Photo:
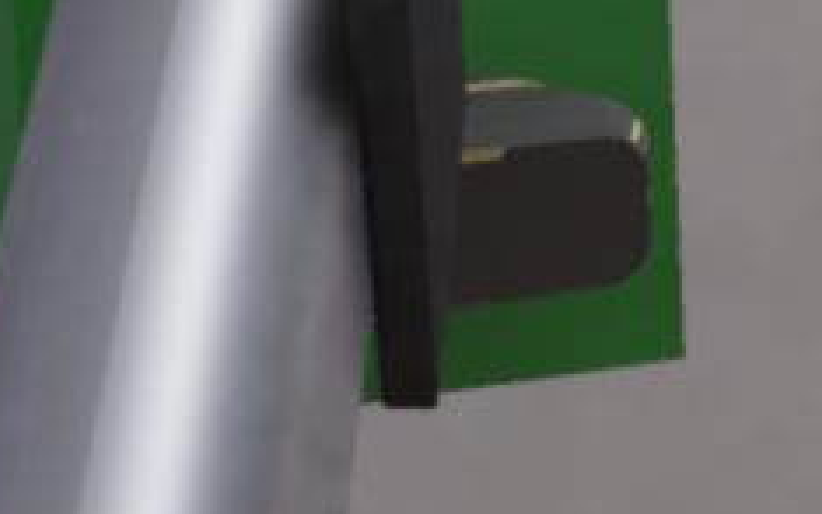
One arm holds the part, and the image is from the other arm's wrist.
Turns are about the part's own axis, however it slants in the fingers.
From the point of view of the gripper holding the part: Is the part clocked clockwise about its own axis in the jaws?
Yes
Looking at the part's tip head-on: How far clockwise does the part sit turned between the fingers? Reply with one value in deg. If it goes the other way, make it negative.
-7
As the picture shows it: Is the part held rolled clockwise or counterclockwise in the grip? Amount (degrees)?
Counterclockwise, 7°
